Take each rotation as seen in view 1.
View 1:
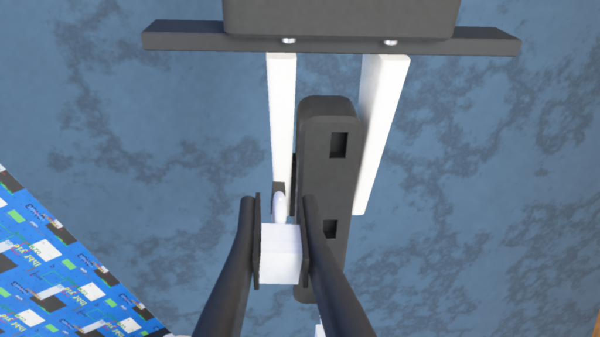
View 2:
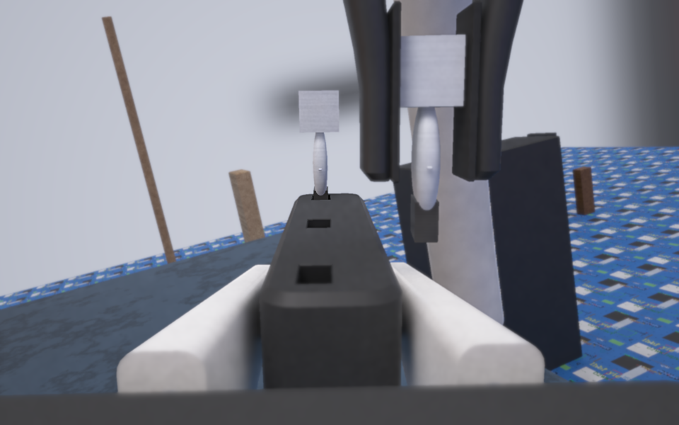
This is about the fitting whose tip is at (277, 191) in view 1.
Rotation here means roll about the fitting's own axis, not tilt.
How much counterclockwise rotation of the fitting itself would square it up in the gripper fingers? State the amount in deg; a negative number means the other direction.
5.1
